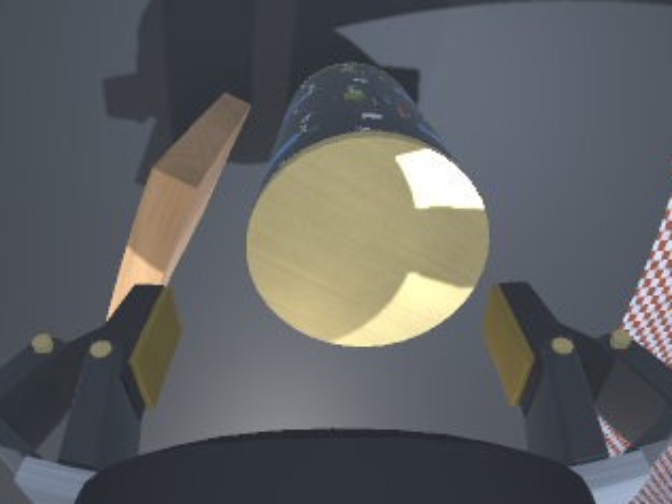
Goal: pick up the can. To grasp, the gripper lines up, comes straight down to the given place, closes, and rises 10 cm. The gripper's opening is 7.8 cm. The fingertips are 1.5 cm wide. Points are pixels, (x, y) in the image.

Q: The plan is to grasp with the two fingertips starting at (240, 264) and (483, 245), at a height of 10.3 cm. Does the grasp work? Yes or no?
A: Yes
